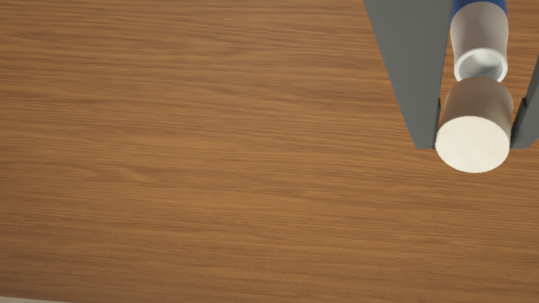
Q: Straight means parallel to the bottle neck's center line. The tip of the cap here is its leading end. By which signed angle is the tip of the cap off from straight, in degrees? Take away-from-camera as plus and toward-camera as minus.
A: +9.0°
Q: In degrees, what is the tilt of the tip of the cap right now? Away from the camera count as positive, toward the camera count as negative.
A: +9.0°
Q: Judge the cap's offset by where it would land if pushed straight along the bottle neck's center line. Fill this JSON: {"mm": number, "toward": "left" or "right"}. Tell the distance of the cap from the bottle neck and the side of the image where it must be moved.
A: {"mm": 1, "toward": "right"}
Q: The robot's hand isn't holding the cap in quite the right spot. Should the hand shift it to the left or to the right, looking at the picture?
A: It should shift it to the right.
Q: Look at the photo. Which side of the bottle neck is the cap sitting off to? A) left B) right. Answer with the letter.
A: A
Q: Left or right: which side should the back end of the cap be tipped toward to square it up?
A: Right
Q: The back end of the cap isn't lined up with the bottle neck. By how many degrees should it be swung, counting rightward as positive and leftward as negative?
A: +6.9°
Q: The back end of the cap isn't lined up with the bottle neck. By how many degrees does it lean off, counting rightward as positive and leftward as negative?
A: -6.9°
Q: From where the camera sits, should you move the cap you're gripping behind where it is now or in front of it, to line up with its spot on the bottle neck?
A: Behind
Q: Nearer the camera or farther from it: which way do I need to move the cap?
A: Farther from it.
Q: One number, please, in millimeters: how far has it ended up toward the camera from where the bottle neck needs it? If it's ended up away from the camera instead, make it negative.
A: +4 mm
